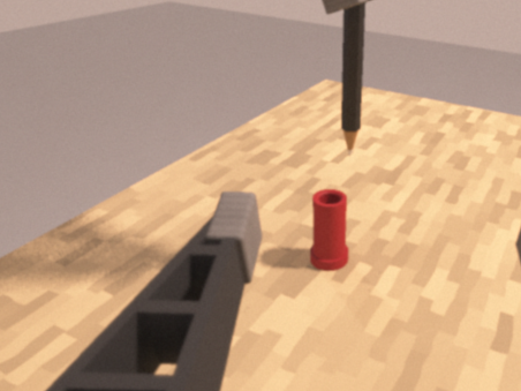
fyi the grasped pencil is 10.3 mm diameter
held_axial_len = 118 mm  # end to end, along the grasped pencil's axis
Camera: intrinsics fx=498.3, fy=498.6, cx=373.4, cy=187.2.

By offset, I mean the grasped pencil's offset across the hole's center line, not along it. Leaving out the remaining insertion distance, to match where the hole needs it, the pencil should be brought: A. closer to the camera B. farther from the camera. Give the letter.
B
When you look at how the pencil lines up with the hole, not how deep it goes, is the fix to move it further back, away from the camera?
Yes
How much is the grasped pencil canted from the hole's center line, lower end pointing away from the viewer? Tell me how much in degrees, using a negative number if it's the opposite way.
0
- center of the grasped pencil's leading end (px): [349, 155]
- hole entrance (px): [329, 197]
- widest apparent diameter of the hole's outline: 23 px
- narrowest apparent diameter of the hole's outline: 12 px
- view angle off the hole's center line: 59°
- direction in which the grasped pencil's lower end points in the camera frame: [-0.05, 0.87, 0.49]
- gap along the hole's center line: 0.0304 m
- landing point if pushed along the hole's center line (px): [348, 203]
